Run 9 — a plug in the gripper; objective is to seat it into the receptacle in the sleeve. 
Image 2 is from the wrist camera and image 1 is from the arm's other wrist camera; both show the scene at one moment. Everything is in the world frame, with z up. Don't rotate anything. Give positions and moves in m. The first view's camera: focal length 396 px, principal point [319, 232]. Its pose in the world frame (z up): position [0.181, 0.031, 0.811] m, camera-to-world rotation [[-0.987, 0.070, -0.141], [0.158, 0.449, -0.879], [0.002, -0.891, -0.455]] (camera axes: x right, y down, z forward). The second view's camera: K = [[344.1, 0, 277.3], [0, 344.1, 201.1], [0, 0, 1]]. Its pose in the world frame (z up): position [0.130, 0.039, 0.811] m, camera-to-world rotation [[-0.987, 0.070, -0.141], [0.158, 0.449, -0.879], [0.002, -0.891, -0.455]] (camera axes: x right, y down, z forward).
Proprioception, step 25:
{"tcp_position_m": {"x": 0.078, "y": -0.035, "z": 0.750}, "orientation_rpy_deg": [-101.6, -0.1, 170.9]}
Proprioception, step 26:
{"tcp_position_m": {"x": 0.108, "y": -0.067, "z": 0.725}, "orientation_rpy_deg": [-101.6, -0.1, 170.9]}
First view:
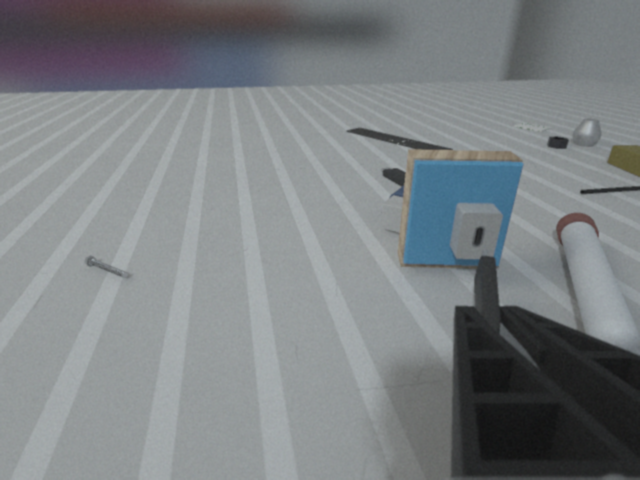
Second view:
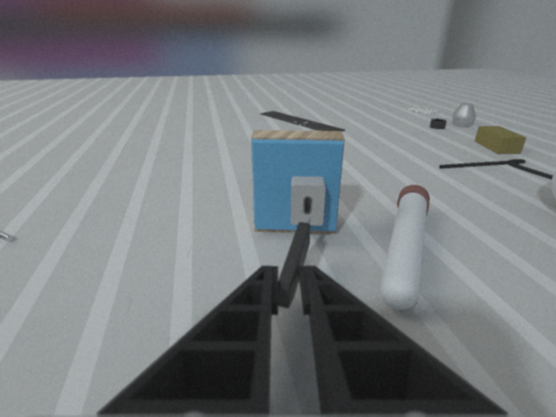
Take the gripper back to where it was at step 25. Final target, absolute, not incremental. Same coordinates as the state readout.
{"x": 0.078, "y": -0.035, "z": 0.750}
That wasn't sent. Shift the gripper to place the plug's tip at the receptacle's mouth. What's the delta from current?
{"x": -0.002, "y": -0.009, "z": 0.004}
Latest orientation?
[-101.6, -0.1, 170.9]
